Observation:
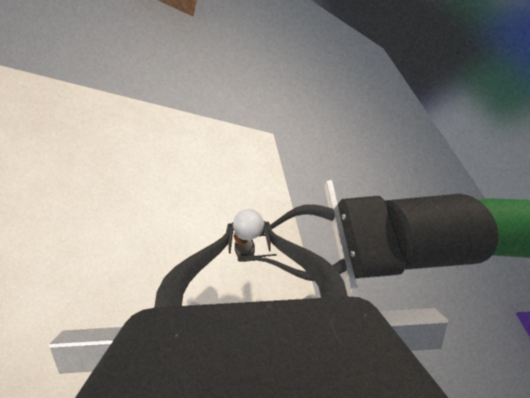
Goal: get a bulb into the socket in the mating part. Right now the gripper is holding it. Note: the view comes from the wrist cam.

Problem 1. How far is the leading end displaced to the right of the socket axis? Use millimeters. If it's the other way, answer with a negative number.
-1.9
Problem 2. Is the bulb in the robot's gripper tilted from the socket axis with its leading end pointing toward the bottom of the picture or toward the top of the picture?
Down
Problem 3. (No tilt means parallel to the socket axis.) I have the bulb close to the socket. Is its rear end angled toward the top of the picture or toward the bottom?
Top
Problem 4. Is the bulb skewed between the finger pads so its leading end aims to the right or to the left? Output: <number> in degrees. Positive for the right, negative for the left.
-13
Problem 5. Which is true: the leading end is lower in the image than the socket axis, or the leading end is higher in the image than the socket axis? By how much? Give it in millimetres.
Higher, 2.5 mm
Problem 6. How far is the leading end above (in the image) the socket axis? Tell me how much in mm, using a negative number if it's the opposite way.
2.5
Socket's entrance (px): [244, 243]
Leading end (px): [241, 236]
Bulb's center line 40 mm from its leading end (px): [251, 218]
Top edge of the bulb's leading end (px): [241, 229]
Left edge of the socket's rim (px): [236, 243]
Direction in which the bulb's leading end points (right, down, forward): [-0.23, 0.46, 0.86]
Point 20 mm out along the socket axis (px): [243, 238]
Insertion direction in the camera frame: [-0.01, 0.39, 0.92]
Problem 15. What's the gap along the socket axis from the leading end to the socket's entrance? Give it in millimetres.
Can't tell exactly when looking along the axis: probably 6 to 27 mm. A side view would help.
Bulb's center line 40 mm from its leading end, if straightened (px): [238, 222]
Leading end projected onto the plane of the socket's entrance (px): [242, 241]
